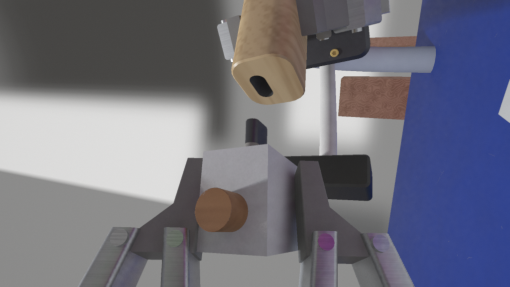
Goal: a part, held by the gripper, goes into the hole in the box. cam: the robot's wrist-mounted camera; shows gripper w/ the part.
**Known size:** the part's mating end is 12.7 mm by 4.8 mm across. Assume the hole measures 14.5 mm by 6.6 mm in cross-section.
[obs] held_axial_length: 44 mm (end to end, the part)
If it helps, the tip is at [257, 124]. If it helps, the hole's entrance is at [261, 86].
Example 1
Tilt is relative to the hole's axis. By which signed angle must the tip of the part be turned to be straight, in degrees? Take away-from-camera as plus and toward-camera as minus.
+7°
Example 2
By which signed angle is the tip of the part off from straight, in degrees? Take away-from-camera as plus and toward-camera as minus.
-7°
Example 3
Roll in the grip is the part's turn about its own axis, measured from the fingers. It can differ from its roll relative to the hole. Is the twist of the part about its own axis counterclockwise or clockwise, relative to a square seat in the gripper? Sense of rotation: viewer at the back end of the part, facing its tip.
counterclockwise
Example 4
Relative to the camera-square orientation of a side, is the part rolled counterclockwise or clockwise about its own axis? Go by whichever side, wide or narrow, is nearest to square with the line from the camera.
counterclockwise
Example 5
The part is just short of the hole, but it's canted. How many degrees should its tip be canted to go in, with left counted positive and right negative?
-5°
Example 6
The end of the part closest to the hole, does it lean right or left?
It leans left.
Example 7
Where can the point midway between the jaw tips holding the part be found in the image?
[252, 169]
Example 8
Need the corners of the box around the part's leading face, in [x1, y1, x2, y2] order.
[246, 118, 266, 129]
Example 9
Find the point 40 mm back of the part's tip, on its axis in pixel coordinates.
[254, 237]
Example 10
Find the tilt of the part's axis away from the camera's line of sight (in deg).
68°
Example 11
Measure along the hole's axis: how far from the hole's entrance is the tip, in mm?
17 mm
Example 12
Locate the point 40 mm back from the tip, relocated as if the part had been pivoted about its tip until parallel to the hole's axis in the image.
[243, 236]
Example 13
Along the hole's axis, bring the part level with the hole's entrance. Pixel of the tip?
[261, 86]
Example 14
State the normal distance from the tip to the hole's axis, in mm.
0 mm
